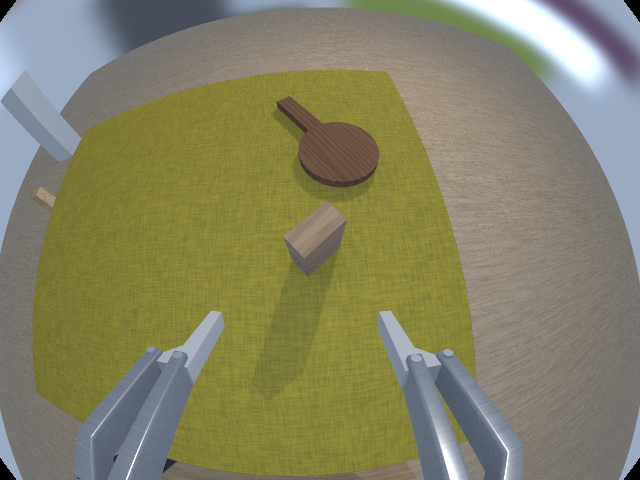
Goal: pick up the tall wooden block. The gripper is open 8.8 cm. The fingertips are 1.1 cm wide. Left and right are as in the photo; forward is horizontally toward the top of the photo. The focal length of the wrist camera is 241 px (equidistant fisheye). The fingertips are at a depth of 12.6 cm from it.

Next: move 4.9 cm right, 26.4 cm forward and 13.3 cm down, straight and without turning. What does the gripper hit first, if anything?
The paddle
